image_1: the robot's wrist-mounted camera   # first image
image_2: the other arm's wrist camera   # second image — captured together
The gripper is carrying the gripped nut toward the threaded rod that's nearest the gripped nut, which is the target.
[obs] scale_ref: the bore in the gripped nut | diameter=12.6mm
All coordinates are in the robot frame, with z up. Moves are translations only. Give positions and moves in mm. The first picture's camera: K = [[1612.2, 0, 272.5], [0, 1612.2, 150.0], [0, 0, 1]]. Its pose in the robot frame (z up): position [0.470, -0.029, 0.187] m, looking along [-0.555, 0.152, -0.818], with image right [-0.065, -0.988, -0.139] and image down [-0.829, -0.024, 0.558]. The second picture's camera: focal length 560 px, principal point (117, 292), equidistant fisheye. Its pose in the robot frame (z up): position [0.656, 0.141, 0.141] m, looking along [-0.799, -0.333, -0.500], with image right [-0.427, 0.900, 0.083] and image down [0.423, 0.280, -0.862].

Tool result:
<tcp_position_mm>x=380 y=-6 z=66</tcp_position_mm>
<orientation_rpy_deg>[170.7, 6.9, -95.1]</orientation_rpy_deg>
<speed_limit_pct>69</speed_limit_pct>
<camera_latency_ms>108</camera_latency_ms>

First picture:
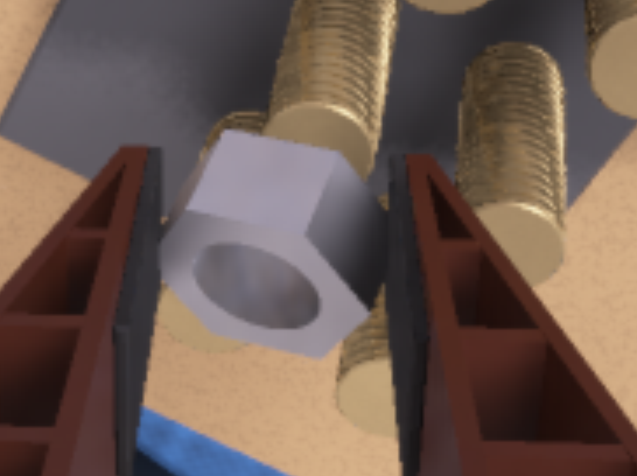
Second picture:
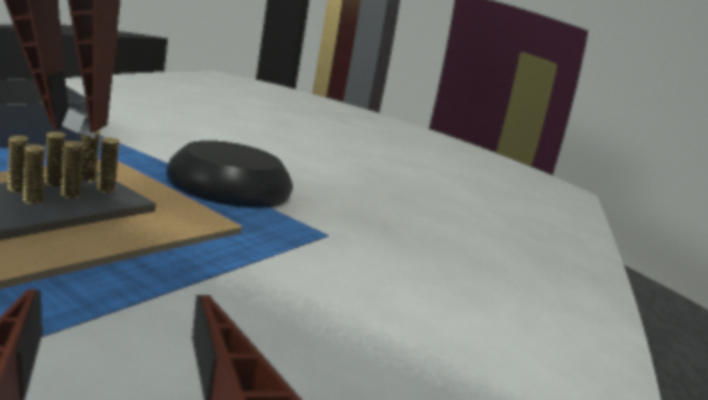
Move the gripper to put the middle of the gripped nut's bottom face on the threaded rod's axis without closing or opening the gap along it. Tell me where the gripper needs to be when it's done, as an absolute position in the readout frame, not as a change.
x=381 y=-8 z=66
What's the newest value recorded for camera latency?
108 ms
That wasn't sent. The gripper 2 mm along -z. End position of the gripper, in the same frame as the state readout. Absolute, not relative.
x=380 y=-6 z=64
